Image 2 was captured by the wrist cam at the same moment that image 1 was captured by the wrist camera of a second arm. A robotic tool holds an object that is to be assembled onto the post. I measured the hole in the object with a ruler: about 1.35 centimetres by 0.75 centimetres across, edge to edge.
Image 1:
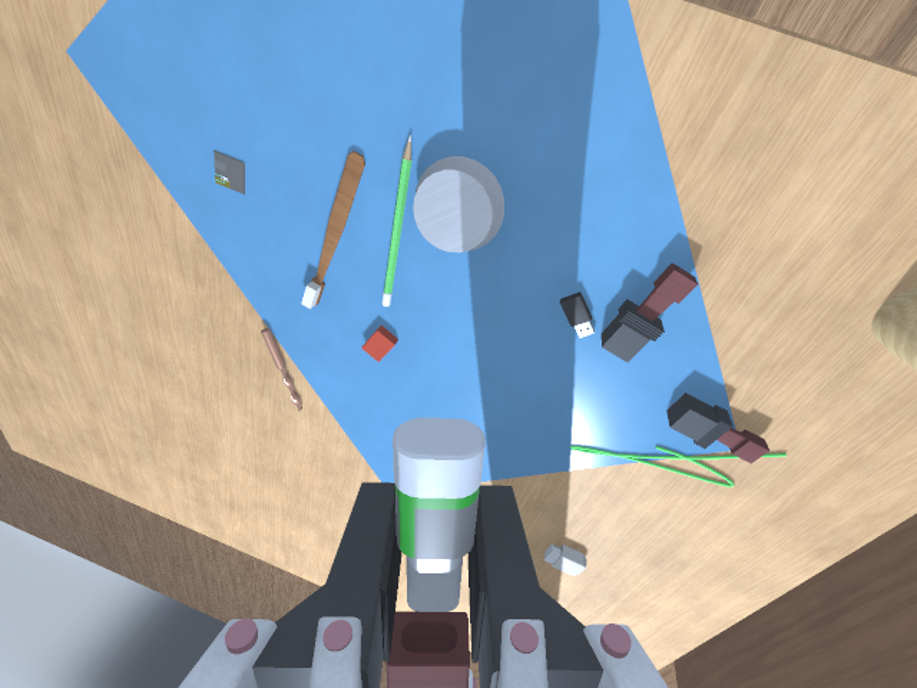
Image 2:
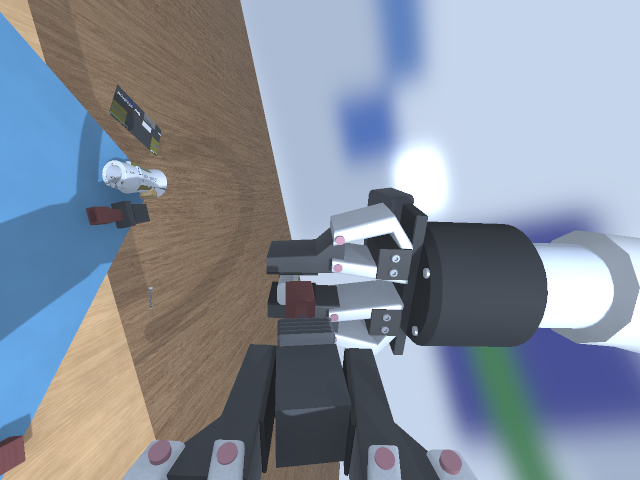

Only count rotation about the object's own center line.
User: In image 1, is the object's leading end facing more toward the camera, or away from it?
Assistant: toward

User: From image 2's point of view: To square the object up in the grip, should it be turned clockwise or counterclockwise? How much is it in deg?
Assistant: 0°
